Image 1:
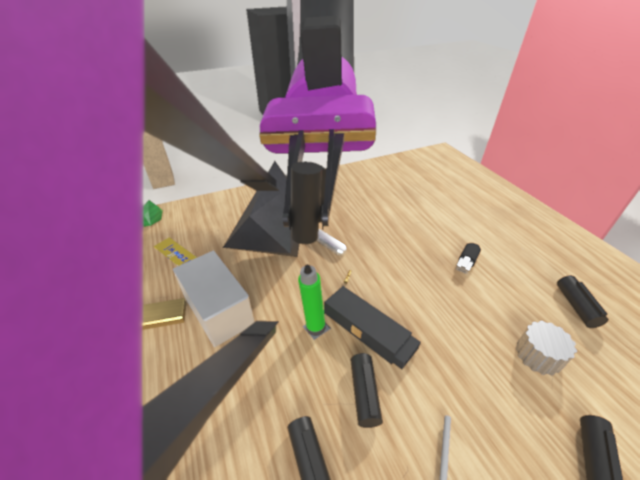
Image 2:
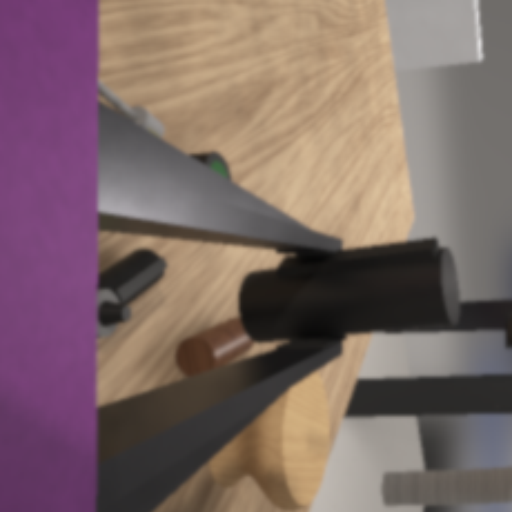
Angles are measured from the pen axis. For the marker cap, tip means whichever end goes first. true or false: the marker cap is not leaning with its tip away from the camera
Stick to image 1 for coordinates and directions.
true

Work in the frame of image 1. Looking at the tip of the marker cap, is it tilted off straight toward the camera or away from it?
Toward

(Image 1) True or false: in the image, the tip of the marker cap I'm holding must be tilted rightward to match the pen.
True

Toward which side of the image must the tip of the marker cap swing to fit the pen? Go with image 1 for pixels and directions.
Right

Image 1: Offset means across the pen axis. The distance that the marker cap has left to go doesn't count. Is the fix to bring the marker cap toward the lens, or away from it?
Away from the lens, 2.6 mm.

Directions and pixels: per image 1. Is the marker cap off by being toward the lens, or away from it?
Toward the lens, 2.6 mm.

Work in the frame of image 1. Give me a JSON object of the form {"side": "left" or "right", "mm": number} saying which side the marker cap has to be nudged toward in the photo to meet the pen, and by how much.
{"side": "left", "mm": 1.1}

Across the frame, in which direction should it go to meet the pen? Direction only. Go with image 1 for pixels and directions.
left

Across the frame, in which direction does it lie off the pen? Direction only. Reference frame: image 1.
right
